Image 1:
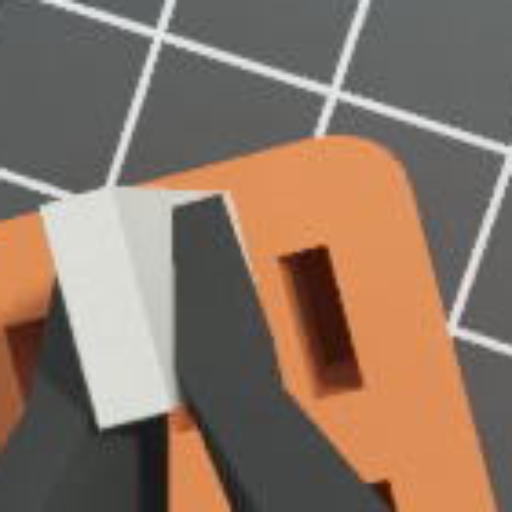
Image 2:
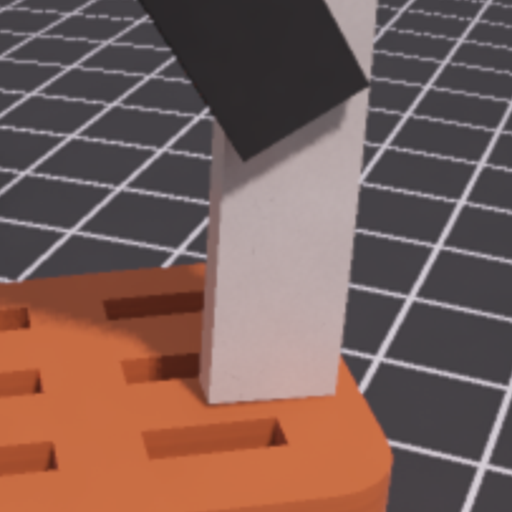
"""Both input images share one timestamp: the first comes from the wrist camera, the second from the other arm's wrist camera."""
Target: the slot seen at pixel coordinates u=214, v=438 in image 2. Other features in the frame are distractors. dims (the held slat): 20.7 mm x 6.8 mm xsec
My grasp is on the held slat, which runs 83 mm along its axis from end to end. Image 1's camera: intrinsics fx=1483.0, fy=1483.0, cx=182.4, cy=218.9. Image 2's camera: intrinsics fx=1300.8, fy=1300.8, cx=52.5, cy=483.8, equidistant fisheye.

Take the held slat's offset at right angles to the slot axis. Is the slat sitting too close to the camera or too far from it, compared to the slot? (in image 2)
Too far
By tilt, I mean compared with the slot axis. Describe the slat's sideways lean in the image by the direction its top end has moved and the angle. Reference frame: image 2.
Right, 2°
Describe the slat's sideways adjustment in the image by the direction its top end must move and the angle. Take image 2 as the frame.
Left, 2°
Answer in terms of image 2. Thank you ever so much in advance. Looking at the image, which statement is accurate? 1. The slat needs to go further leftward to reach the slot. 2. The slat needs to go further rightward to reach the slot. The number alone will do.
1
